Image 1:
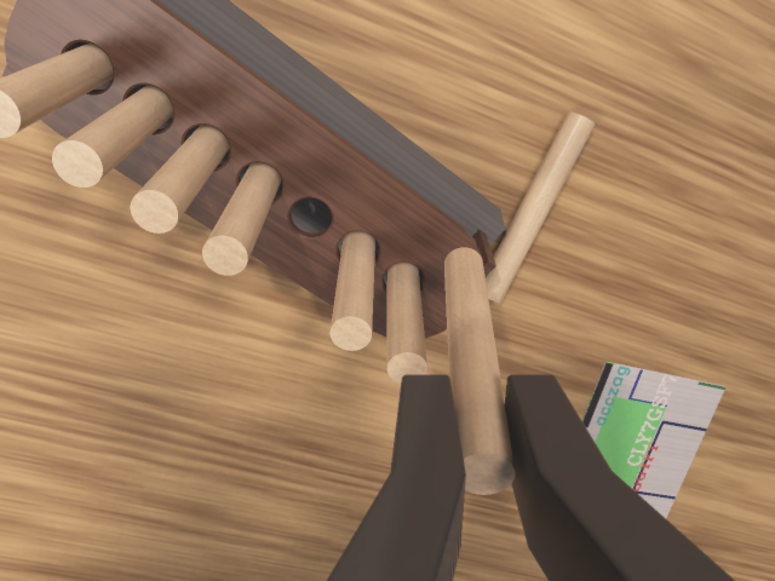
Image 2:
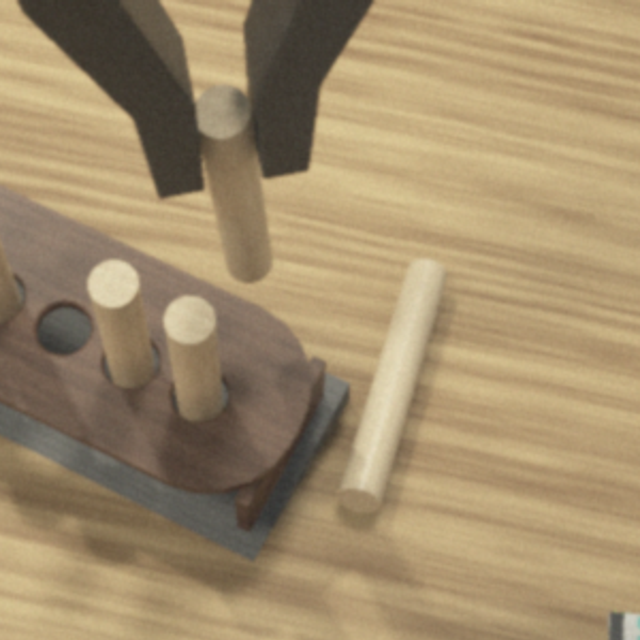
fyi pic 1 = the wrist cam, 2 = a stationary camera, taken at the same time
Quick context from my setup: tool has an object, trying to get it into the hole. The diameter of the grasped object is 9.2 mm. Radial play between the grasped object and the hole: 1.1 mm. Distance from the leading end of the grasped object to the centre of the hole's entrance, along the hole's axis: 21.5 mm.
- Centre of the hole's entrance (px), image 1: x=310, y=218
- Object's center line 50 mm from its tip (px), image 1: x=477, y=411
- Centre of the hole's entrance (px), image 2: x=63, y=328
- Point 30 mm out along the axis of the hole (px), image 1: x=296, y=273

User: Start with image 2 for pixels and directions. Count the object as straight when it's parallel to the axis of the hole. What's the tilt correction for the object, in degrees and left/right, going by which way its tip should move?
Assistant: 3° left

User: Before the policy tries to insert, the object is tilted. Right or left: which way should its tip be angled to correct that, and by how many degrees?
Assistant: Left, 3 degrees
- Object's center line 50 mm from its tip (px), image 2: x=228, y=148
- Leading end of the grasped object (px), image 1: x=463, y=264
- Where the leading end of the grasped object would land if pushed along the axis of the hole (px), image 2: x=251, y=304
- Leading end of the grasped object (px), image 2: x=249, y=261
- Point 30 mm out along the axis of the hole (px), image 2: x=44, y=269
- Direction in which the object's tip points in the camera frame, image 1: [0.06, -0.53, 0.84]
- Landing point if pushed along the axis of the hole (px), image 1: x=454, y=226

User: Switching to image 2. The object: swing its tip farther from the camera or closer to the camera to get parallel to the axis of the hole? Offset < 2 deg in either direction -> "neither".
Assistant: neither

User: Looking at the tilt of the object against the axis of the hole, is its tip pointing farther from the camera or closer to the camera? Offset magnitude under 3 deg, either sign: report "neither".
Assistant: neither
